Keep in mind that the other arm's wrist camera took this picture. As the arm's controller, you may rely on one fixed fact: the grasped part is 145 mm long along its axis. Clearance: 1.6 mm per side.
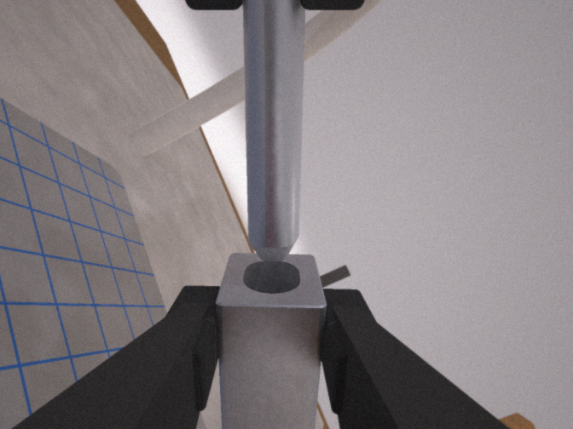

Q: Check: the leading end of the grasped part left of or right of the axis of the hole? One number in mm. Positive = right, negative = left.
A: 0.4
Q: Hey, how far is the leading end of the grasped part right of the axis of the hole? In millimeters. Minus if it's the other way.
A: 0.4
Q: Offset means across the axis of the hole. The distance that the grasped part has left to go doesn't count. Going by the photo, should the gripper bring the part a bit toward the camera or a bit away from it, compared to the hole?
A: A bit away from the camera, 2.7 mm.
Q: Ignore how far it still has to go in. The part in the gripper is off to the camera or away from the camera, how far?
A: To the camera, 2.7 mm.
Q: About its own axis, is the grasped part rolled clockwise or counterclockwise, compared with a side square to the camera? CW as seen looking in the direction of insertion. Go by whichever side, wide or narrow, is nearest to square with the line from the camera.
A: clockwise
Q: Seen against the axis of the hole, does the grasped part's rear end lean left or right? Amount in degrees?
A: left, 1 deg
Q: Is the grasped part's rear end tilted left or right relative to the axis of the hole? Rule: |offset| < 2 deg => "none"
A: none
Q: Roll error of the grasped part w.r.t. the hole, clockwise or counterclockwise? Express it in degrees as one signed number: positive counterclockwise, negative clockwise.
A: -14
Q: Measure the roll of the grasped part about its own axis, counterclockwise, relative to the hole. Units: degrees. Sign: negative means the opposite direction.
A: -14
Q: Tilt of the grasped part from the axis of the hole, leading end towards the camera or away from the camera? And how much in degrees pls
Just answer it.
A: towards, 3 deg
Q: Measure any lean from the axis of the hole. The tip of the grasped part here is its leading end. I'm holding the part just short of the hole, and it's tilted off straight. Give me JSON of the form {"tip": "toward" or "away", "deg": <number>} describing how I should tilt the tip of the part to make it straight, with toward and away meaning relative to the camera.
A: {"tip": "away", "deg": 3}
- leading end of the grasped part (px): (274, 254)
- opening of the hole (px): (271, 275)
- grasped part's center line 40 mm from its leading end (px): (274, 49)
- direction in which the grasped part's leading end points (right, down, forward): [0.00, 0.94, 0.34]
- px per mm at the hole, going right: 4.3
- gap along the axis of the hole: 6.5 mm
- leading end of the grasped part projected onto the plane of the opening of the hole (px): (273, 280)
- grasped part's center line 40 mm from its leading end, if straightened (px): (279, 47)
